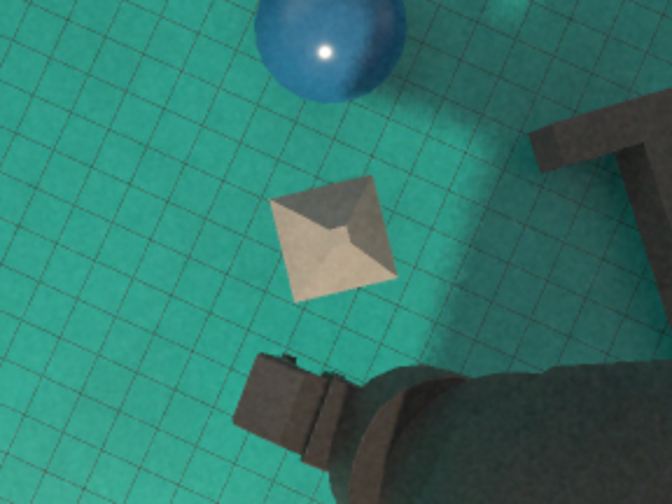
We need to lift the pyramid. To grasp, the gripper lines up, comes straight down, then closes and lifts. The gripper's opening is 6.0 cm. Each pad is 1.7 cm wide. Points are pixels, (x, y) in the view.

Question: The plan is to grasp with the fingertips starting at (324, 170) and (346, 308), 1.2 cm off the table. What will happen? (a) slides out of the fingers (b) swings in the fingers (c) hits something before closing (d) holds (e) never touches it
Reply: a
